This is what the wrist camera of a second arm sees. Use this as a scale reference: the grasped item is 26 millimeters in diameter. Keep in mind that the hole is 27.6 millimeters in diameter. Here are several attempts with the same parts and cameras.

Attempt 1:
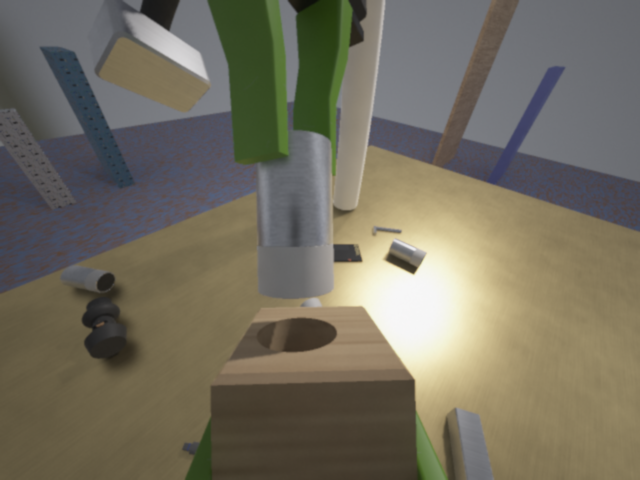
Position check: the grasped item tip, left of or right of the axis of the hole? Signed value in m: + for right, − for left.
0.0000

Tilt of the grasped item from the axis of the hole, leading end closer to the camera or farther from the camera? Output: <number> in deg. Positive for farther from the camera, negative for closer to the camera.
0.0

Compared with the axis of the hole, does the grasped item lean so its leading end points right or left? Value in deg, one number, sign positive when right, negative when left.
0.0

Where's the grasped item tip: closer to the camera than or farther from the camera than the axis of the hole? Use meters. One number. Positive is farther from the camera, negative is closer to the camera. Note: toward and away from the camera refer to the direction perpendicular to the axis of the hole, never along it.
0.0000
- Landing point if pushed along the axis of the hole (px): (297, 332)
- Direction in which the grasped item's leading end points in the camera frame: [0.02, 1.00, 0.00]

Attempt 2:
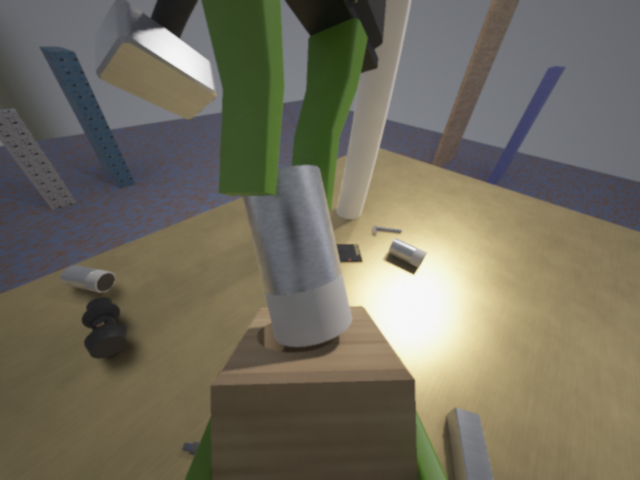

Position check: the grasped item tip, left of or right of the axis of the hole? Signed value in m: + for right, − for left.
0.0055

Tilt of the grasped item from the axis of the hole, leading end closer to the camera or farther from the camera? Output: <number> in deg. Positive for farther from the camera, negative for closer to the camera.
1.5

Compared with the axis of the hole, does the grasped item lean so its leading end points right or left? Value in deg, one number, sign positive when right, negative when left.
11.4

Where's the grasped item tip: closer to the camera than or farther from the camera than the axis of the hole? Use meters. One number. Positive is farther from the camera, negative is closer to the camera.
-0.0040
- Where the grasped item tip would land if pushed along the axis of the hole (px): (313, 336)
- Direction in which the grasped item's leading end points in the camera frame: [0.22, 0.98, 0.03]

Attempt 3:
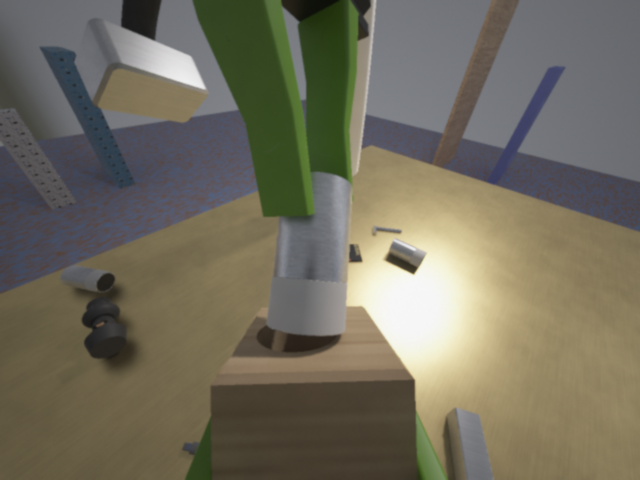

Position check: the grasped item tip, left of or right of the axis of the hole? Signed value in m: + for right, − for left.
0.0029

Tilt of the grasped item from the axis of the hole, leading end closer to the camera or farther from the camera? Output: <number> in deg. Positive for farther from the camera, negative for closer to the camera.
-11.7

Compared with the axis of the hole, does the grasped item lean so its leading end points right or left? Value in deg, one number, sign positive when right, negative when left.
-6.5

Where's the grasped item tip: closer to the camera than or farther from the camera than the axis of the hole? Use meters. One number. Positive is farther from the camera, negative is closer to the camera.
-0.0034
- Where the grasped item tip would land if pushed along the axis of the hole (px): (305, 336)
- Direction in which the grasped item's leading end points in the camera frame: [-0.08, 0.97, -0.21]

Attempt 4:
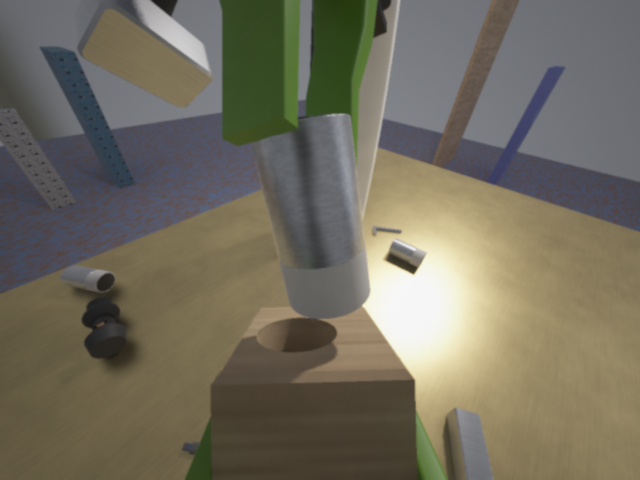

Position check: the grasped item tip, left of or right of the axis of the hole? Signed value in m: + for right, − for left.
0.0109

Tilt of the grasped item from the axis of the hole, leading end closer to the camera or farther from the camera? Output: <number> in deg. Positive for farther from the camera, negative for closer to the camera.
18.0

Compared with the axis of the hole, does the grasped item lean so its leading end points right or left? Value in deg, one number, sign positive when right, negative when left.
9.1

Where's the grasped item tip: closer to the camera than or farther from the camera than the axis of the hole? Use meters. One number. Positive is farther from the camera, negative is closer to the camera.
-0.0068
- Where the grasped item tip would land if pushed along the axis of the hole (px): (330, 340)
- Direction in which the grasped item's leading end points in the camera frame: [0.17, 0.94, 0.30]

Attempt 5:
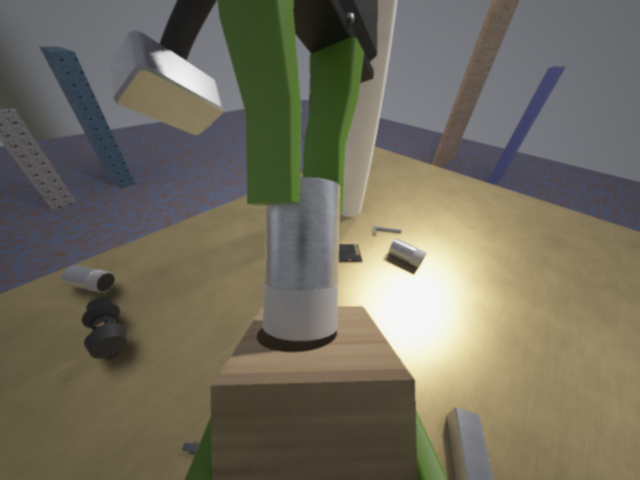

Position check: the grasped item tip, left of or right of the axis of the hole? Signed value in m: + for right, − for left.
0.0011

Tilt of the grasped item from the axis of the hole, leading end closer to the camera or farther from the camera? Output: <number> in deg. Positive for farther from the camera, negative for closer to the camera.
-1.5

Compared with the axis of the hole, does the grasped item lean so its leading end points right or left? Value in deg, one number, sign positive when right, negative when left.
-2.5

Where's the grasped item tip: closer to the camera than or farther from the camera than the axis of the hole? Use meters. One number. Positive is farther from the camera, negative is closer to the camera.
0.0017
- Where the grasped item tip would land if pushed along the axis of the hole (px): (300, 329)
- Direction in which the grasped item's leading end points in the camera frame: [-0.02, 1.00, -0.03]

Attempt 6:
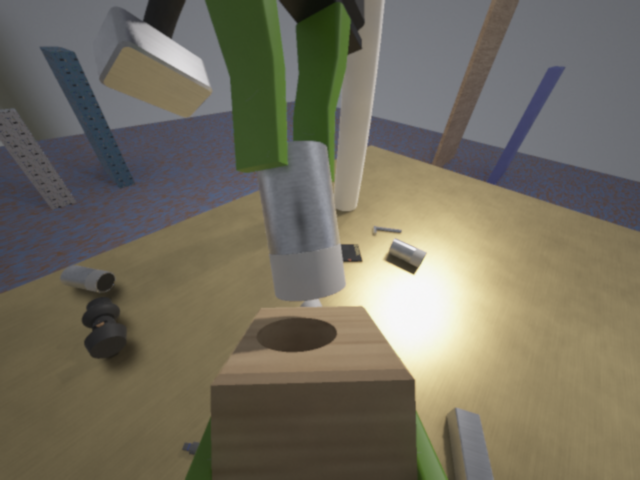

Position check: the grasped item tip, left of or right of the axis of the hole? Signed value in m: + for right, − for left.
0.0051

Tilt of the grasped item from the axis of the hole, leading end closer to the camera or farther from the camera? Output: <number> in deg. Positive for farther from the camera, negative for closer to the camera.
2.2

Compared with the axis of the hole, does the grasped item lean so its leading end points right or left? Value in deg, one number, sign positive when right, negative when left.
7.2

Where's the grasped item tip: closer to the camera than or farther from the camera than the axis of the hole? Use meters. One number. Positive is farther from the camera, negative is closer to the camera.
0.0048
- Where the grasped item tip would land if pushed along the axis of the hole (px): (311, 326)
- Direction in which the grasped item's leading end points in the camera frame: [0.14, 0.99, 0.04]

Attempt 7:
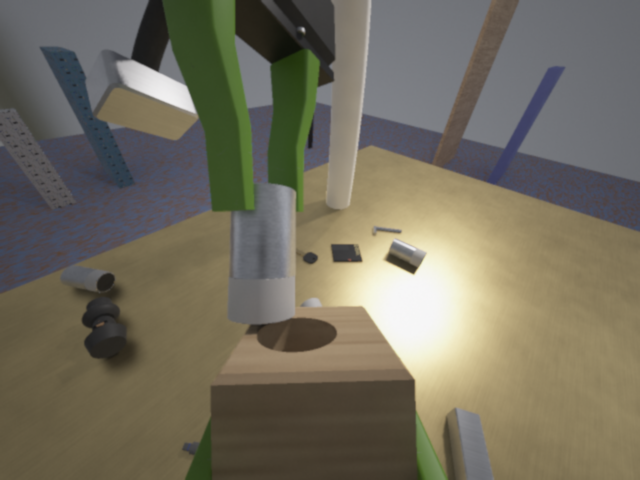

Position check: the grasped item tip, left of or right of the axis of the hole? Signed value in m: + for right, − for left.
-0.0127

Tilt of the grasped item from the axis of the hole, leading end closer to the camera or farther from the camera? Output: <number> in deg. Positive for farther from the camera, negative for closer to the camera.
-5.0

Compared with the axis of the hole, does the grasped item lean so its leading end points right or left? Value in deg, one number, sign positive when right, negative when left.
-1.9

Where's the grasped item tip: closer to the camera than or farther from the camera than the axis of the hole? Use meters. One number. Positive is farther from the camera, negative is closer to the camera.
0.0140
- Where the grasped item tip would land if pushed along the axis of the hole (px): (262, 320)
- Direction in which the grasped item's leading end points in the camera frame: [0.00, 1.00, -0.10]

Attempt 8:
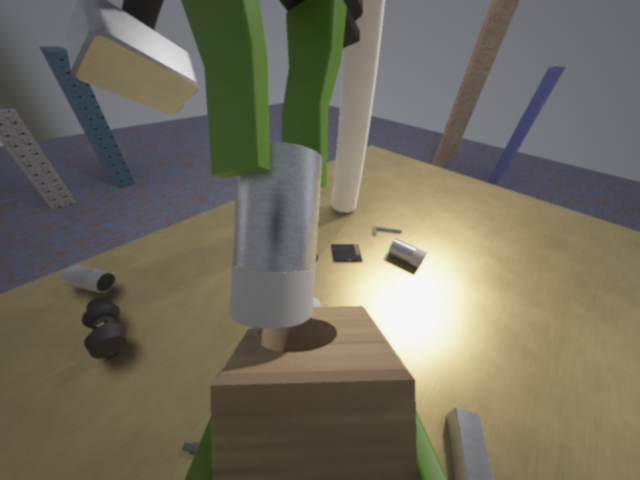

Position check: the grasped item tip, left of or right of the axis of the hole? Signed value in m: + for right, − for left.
-0.0084

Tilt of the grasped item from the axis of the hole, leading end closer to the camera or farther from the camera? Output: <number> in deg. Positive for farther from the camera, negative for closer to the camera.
1.6

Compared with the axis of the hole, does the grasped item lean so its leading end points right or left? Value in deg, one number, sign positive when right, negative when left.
-4.7

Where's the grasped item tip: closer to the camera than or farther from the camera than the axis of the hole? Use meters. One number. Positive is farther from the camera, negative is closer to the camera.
-0.0055
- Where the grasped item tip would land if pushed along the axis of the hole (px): (272, 341)
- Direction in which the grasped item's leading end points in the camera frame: [-0.06, 1.00, 0.01]
